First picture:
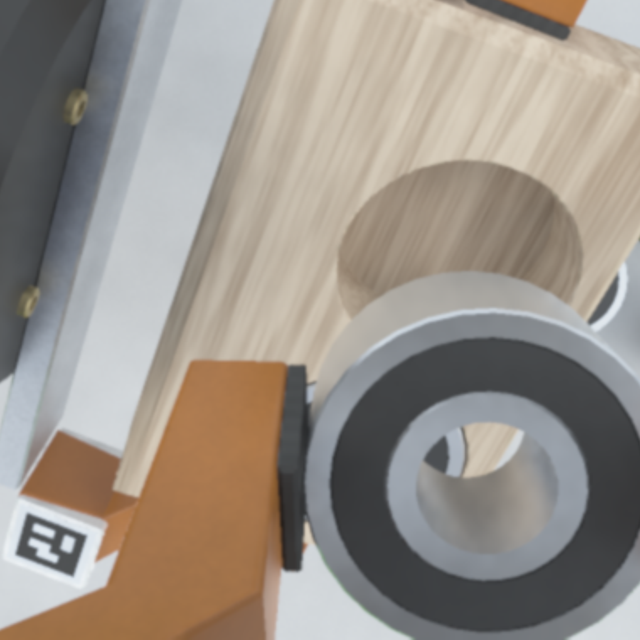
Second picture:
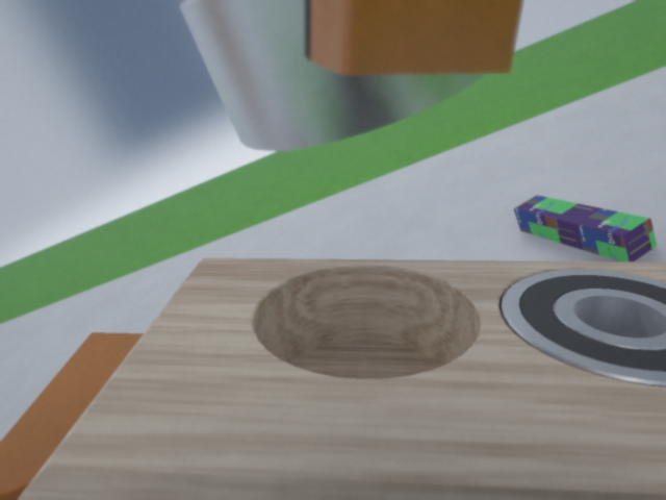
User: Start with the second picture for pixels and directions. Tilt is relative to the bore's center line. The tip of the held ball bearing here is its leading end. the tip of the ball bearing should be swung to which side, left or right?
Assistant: left

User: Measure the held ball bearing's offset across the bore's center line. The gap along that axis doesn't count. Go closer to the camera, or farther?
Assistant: Farther.

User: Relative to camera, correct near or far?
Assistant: Far

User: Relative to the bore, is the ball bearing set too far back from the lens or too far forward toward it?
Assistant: Too far forward toward the lens, 3.9 mm.

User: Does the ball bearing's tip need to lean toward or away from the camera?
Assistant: It needs to lean toward the camera.
